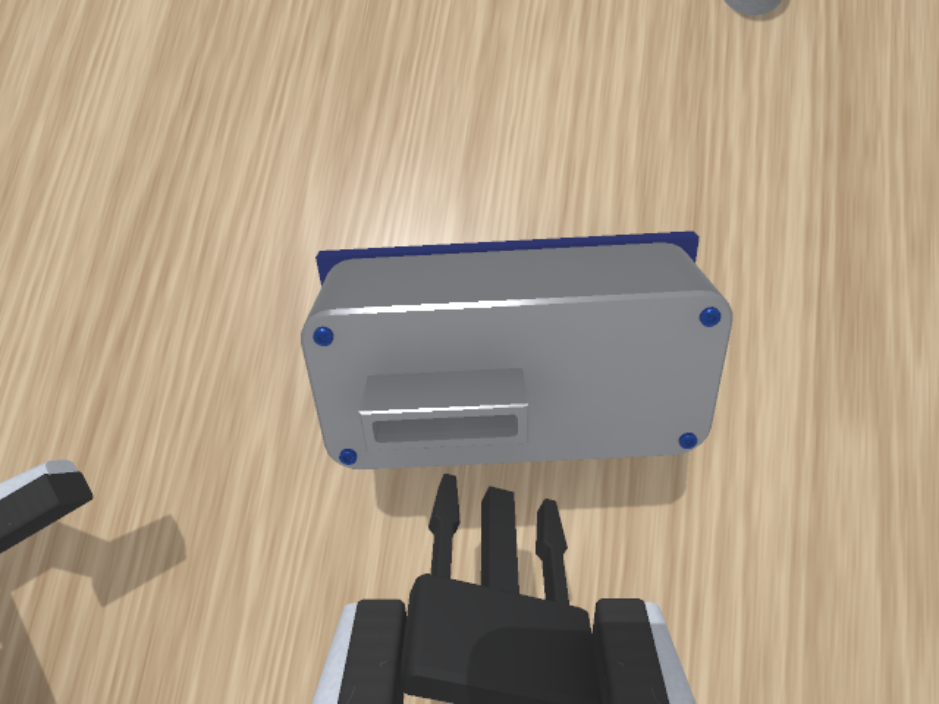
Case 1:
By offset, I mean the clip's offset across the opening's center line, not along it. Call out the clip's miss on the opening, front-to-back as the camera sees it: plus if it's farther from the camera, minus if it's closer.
+18.1 mm
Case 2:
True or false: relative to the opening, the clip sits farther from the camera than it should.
True
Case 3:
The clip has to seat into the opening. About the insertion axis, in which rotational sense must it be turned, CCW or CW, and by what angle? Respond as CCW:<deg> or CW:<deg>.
CCW:21.0
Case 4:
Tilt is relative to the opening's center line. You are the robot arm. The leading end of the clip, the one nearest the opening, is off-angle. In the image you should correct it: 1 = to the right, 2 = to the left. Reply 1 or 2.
2
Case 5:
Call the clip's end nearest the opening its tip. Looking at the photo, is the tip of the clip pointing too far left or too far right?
It's pointing too far right.
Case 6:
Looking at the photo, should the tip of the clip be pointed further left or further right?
It should be pointed further left.
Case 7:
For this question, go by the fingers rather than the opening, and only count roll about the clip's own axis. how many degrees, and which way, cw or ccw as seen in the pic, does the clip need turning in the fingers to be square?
20.3° ccw
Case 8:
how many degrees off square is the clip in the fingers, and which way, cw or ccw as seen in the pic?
20.3° cw
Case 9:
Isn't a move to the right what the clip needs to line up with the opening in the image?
No
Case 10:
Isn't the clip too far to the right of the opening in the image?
Yes
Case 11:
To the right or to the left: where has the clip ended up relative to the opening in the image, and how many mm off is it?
To the right, 10.6 mm
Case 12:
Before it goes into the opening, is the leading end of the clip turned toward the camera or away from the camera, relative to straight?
toward
